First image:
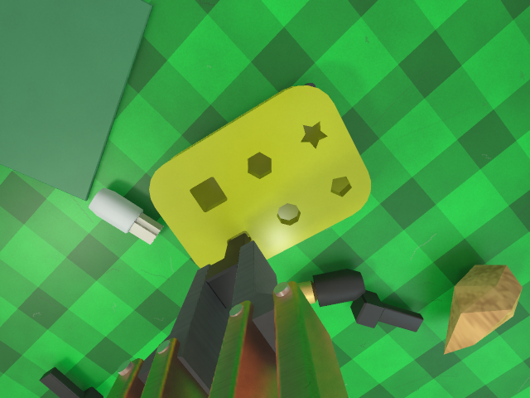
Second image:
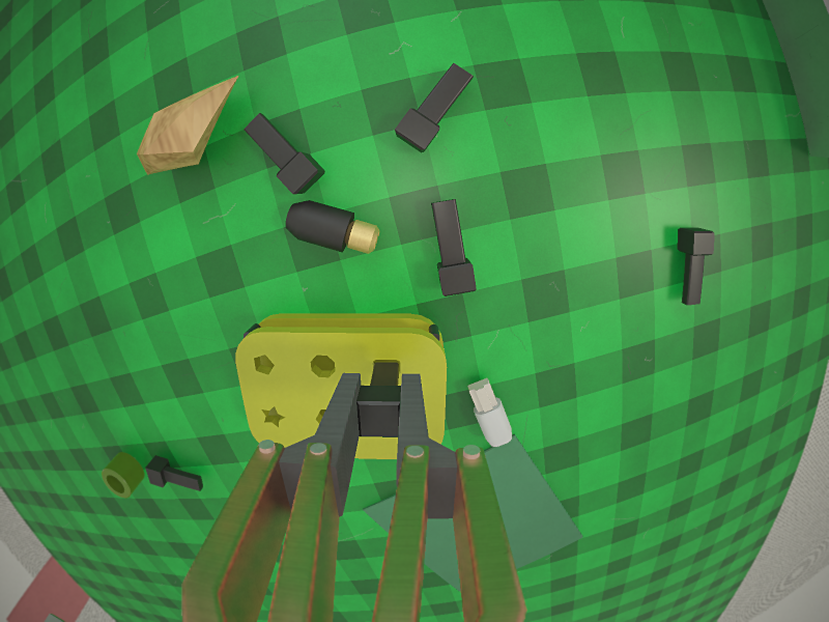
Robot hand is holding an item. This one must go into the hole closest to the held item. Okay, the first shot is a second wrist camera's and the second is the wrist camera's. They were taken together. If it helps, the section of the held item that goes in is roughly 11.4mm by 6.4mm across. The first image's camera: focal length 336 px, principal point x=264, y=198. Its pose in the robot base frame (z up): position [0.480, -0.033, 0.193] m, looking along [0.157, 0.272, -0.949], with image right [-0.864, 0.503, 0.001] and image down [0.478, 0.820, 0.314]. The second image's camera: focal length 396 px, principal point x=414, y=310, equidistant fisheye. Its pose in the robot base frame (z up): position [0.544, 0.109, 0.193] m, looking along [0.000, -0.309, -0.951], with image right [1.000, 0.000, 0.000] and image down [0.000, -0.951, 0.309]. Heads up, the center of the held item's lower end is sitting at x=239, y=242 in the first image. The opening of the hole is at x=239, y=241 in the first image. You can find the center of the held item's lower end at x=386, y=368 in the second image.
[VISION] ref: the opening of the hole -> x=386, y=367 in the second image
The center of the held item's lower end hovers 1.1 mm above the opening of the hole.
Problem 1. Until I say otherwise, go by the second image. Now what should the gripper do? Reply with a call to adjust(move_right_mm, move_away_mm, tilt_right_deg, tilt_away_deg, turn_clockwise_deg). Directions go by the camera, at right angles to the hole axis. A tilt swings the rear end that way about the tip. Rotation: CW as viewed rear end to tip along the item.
adjust(-0.1, 0.0, 0, 0, 0)
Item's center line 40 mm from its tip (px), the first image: x=232, y=283
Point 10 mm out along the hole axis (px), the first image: x=238, y=249
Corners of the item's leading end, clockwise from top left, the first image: x=226, y=242, x=245, y=232, x=251, y=241, x=233, y=251
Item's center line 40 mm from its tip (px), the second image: x=379, y=416
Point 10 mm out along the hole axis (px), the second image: x=385, y=377
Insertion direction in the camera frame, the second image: [0.00, -0.31, 0.95]
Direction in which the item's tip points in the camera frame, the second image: [0.00, -0.31, 0.95]
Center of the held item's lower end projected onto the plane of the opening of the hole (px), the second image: x=386, y=367
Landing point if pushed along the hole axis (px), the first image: x=239, y=241
